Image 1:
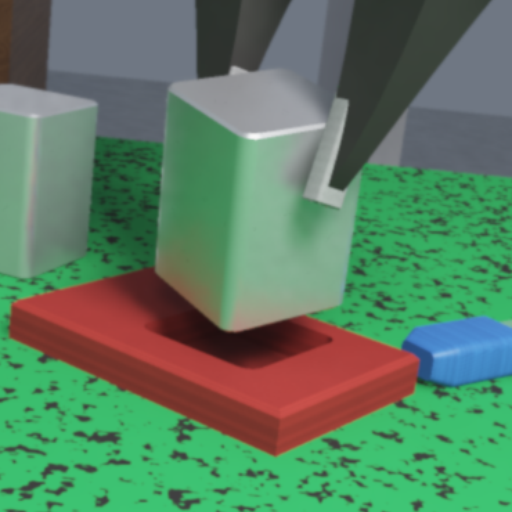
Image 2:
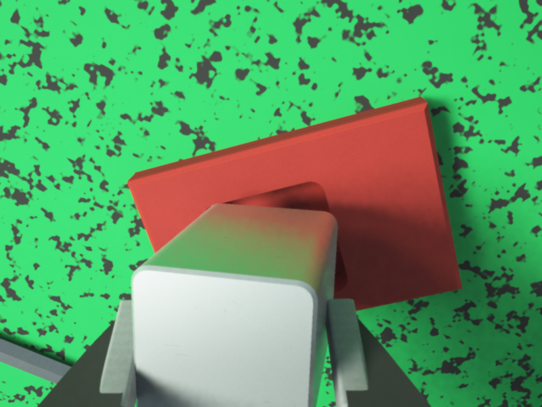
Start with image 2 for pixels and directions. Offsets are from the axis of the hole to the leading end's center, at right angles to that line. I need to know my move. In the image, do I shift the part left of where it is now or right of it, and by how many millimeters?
Right of it, 1.2 mm
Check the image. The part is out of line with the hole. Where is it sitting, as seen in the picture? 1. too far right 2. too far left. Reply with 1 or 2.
2
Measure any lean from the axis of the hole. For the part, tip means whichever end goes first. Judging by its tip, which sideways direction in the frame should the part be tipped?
Left
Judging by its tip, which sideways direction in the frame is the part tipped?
Right
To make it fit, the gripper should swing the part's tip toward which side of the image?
Left
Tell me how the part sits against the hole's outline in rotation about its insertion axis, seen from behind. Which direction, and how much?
Clockwise, 16.8 degrees
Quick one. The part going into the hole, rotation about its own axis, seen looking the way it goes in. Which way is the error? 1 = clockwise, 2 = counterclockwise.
1
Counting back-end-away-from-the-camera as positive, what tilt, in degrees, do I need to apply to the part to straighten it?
5.8 degrees
